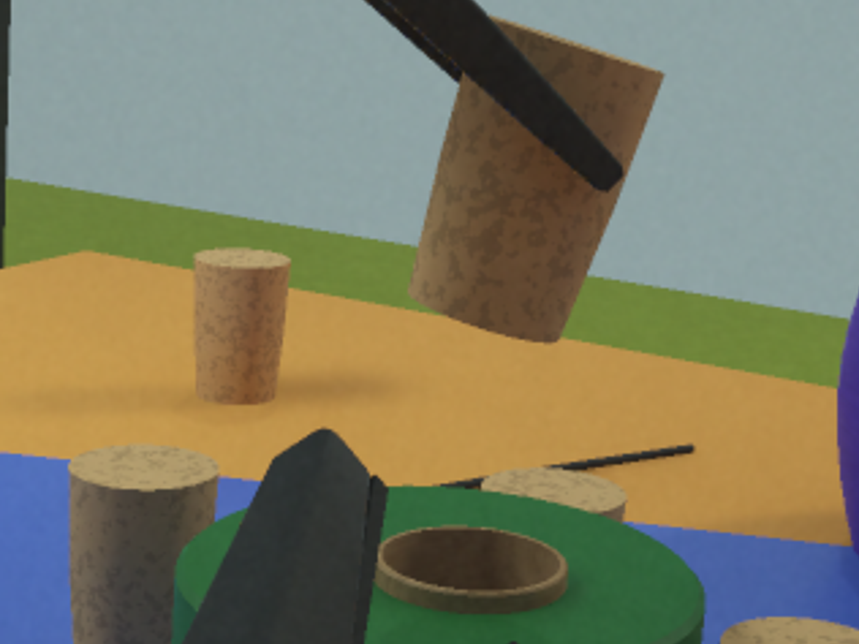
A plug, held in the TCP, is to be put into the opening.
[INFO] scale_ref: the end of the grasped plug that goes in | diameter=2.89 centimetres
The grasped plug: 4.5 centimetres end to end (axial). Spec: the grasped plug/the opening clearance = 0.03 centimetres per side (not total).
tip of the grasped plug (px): (483, 315)
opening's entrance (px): (471, 558)
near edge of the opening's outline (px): (468, 590)
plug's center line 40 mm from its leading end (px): (561, 75)
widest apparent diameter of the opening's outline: 178 px
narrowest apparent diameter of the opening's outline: 62 px
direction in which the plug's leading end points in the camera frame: [-0.31, 0.94, 0.12]
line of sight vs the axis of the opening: 70.0°
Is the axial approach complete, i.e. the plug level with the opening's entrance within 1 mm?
no
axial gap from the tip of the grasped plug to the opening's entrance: 42 mm
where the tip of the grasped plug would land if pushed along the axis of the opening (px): (465, 563)
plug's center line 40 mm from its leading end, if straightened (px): (502, 64)
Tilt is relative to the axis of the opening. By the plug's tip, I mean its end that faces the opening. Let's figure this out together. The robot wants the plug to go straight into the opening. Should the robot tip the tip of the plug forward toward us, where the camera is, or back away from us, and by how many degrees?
Back away from us, 2.7 degrees.
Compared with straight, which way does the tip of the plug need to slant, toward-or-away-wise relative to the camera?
Away from the camera
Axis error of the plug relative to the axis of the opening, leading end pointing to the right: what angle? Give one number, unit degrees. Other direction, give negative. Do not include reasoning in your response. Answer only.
-13.6
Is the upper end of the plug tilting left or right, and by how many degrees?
Right, 13.6 degrees
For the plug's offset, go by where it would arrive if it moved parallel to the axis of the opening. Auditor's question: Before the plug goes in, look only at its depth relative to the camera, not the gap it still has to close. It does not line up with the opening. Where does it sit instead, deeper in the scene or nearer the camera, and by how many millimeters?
Nearer the camera, 3 mm
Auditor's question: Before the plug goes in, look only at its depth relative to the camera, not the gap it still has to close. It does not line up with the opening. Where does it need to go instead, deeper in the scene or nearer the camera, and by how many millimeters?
Deeper in the scene, 3 mm
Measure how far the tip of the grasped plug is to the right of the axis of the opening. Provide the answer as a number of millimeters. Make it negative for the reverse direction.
-1
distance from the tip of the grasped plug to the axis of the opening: 3 mm
